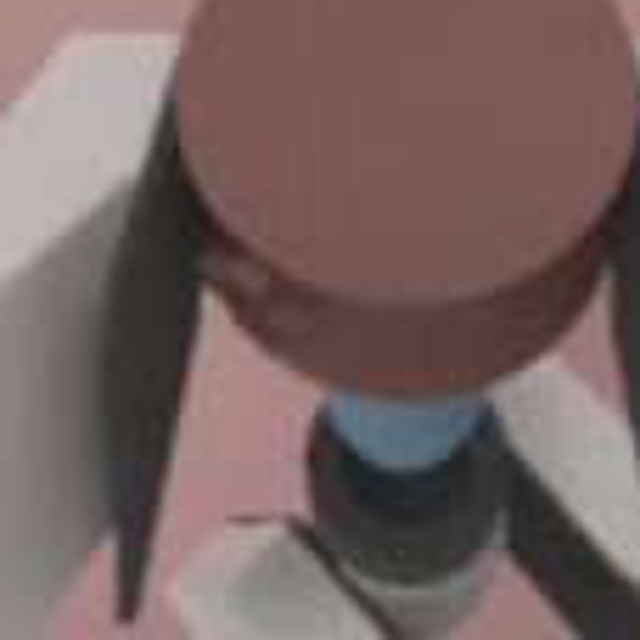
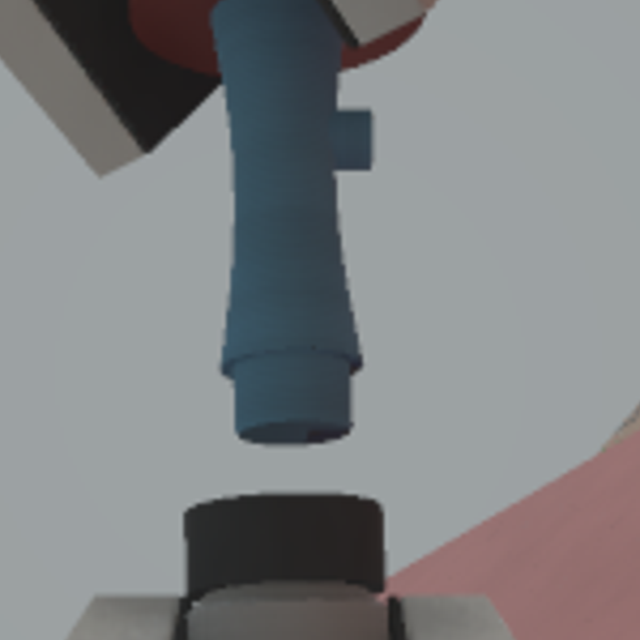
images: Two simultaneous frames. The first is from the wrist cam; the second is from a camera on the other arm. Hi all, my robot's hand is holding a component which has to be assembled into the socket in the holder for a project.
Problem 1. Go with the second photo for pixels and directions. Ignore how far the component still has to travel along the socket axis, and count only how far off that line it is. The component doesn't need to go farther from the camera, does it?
No, it doesn't.
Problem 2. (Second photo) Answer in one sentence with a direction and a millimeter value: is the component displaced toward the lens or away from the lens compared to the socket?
It is displaced 1.3 mm away from the lens.
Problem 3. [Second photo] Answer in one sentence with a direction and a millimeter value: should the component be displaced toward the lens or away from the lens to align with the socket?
It should be displaced 1.3 mm toward the lens.
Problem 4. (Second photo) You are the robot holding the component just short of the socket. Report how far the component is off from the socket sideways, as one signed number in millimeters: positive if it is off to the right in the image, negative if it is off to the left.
+1.1 mm
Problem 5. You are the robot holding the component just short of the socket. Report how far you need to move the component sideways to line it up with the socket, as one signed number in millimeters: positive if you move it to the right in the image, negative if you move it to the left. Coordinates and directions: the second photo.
-1.1 mm
